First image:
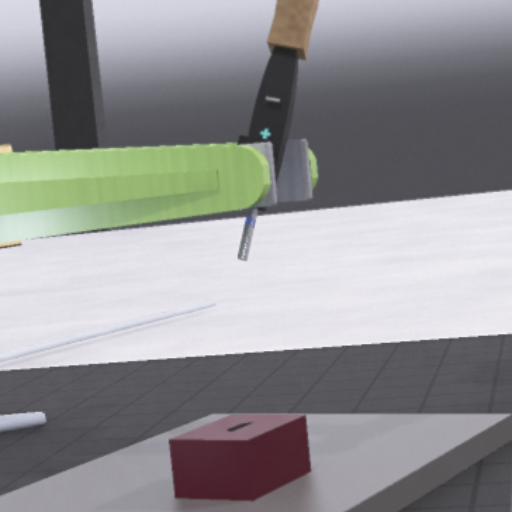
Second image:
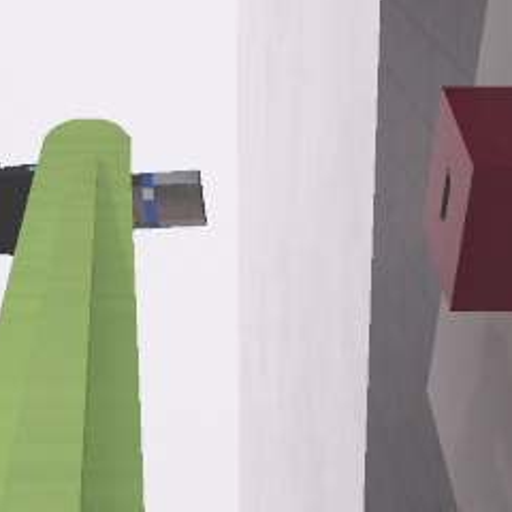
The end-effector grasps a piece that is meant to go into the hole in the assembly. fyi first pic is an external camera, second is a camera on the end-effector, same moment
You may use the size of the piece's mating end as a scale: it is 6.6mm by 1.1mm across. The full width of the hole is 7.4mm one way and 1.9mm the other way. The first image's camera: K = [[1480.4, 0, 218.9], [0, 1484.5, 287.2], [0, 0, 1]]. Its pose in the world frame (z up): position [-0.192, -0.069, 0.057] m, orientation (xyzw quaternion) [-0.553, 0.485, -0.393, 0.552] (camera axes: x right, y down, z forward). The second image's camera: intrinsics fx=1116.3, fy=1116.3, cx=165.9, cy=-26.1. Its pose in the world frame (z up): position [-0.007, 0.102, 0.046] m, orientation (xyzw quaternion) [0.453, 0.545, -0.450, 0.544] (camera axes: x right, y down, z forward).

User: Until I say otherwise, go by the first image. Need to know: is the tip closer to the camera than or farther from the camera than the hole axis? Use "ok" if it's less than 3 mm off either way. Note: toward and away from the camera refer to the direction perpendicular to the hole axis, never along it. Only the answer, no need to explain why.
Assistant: ok

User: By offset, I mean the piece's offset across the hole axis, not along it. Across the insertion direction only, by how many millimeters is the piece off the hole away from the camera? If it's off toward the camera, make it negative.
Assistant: +0.6 mm

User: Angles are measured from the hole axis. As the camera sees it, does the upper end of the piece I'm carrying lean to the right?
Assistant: Yes

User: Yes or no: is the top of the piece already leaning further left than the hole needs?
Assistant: no

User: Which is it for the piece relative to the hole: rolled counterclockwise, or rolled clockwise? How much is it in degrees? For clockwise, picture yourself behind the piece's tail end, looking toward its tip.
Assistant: Counterclockwise, 24 deg

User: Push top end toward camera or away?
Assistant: toward
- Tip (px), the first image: [241, 259]
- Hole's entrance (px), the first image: [238, 426]
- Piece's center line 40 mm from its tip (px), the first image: [294, 18]
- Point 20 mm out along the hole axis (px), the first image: [226, 304]
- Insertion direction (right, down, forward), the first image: [0.10, 0.99, 0.08]
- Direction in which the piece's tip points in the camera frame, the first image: [-0.21, 0.98, -0.02]
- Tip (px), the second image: [202, 199]
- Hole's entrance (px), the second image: [445, 197]
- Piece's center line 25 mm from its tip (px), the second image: [4, 210]
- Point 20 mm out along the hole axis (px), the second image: [266, 198]
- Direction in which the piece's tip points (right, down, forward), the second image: [0.95, -0.11, -0.30]
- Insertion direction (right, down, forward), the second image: [1.00, 0.00, 0.00]
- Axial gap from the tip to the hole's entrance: 26.9 mm
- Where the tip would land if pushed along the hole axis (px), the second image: [438, 198]
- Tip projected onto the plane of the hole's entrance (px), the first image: [258, 424]
